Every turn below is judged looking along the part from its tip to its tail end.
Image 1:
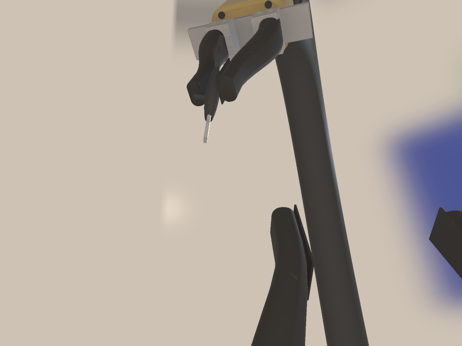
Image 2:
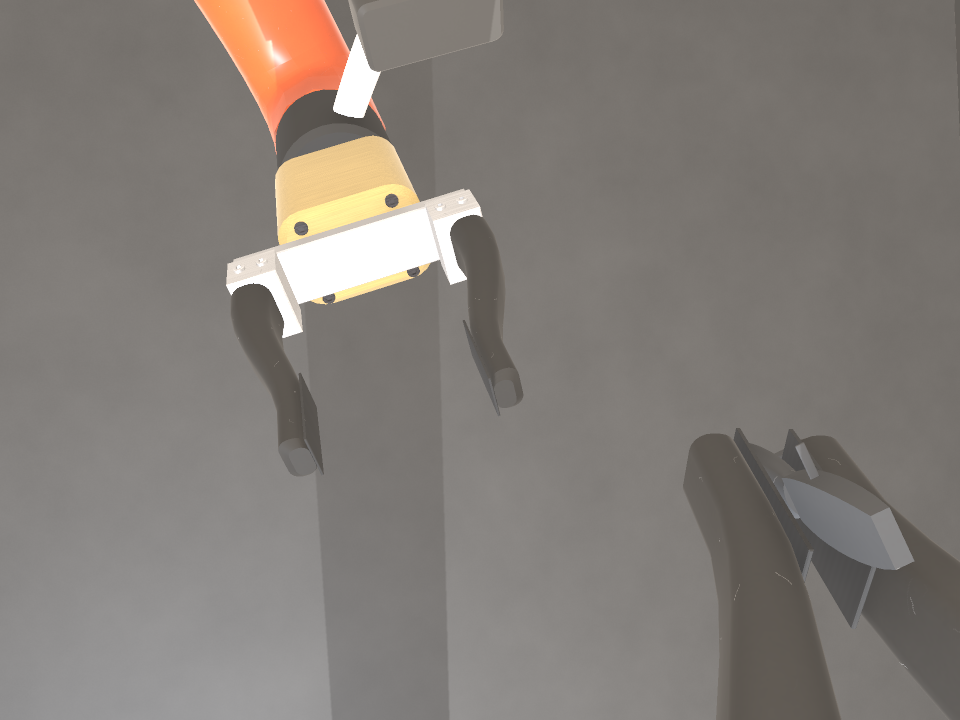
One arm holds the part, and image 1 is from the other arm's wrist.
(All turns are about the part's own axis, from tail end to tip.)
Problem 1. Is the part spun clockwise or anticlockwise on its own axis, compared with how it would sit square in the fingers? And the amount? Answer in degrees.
26 degrees clockwise
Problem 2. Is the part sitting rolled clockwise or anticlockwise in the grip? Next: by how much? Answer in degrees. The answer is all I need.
26 degrees clockwise
